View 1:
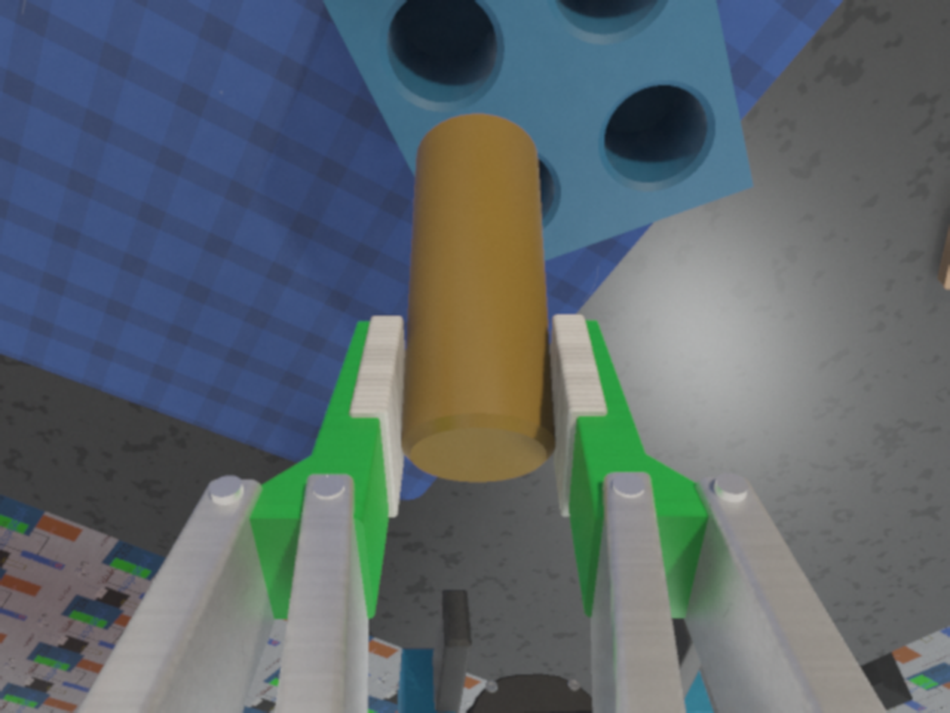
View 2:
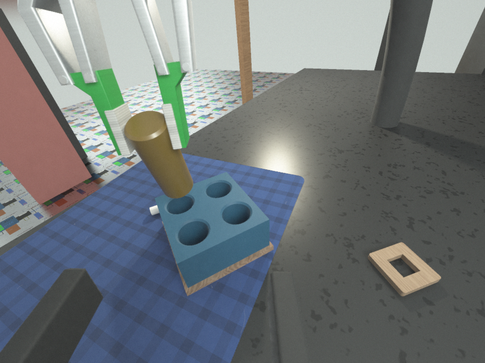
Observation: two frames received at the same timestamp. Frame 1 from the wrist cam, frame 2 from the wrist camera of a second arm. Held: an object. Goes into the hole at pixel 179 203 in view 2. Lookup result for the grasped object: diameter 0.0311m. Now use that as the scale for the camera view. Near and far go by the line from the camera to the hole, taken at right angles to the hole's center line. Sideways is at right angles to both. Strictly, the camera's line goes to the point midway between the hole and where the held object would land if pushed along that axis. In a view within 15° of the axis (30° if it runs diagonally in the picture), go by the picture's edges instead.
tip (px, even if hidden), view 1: x=476, y=156
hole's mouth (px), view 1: x=441, y=50
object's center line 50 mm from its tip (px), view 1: x=477, y=318
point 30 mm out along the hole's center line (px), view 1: x=437, y=89
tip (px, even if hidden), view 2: x=178, y=186
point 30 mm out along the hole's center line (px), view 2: x=172, y=183
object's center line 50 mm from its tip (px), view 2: x=161, y=154
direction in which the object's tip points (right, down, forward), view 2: [0.04, 0.55, 0.83]
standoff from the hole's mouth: 36 mm
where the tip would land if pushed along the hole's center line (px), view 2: x=186, y=211
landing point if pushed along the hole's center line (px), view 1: x=476, y=103
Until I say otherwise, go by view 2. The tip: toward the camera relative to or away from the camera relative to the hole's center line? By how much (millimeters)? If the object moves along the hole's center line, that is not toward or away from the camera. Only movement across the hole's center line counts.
toward, 17 mm
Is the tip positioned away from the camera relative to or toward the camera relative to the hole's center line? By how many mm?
toward, 17 mm
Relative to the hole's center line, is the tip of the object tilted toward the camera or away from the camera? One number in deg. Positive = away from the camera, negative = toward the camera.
18
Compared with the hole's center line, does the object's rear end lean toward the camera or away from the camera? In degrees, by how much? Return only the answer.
toward, 18°
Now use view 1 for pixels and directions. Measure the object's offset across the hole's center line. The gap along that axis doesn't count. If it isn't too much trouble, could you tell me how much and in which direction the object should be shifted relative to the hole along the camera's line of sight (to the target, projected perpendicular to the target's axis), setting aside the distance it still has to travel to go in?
14 mm toward the camera
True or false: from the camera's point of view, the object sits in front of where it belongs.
False
